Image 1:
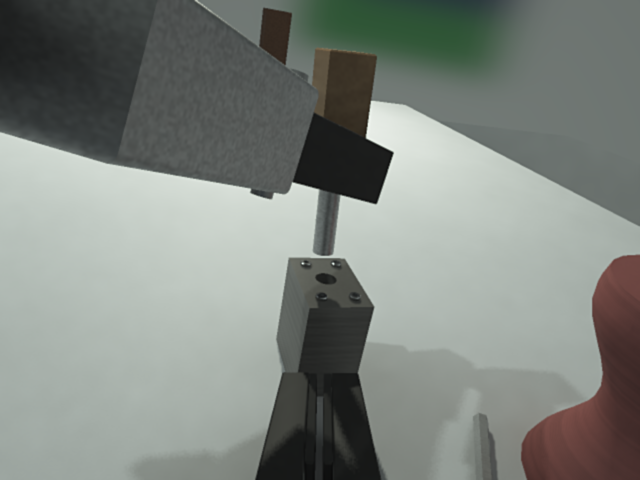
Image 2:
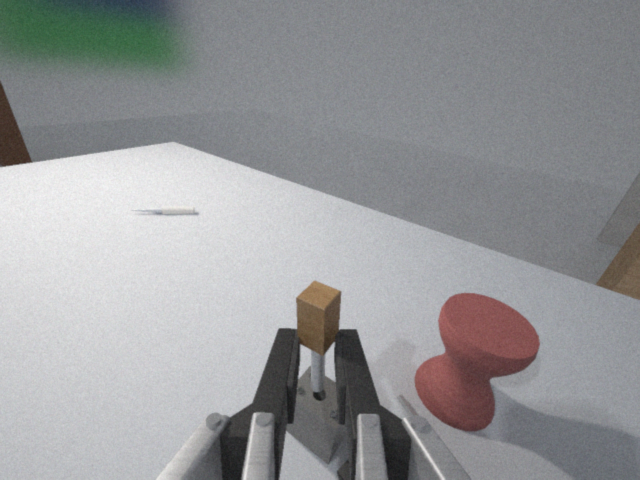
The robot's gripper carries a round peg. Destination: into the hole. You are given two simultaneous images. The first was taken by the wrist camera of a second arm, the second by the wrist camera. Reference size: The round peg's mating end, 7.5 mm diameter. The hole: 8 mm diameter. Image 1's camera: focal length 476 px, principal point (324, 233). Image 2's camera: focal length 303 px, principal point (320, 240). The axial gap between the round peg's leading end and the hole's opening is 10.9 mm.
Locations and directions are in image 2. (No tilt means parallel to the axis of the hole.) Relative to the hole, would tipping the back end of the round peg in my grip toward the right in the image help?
Yes
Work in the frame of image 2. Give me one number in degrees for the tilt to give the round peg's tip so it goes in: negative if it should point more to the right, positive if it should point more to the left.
+5°
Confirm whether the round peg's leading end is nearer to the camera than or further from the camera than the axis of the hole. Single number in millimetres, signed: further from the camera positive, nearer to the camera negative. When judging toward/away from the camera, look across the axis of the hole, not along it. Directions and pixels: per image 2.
-2.3
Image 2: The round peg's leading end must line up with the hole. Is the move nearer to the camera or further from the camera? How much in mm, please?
2.3 mm further
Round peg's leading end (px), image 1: (323, 251)
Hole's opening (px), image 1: (326, 278)
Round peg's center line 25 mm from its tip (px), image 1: (330, 183)
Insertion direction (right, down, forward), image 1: [-0.16, 0.89, 0.41]
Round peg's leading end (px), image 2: (317, 385)
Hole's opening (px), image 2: (319, 394)
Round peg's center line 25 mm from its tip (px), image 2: (318, 355)
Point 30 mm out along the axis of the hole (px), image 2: (324, 360)
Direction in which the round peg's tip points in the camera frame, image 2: [-0.01, 0.86, 0.51]
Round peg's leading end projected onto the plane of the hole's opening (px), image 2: (316, 397)
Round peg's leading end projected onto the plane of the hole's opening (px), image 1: (318, 278)
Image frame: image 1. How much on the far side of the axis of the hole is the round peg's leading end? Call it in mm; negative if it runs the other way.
-0.5
